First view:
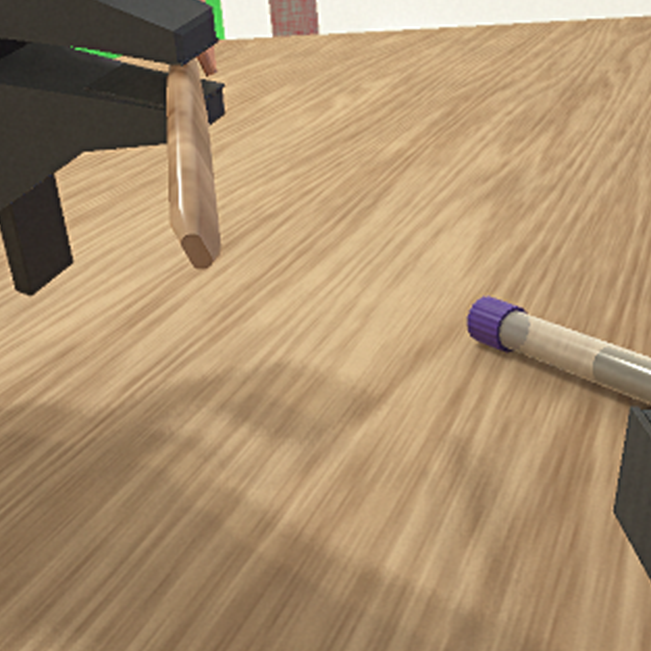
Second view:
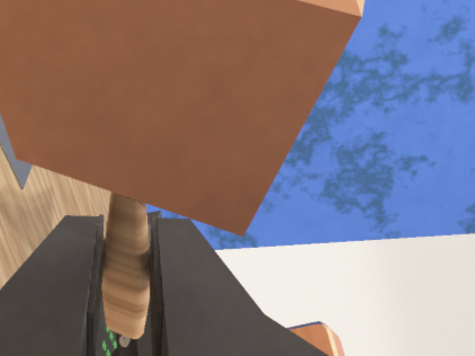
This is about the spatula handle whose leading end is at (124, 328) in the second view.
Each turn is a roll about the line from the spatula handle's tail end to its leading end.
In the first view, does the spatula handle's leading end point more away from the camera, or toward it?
toward
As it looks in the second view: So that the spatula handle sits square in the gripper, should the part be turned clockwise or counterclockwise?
counterclockwise
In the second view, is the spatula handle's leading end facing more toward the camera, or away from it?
away
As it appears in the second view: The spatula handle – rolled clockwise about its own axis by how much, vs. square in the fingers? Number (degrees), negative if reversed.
18
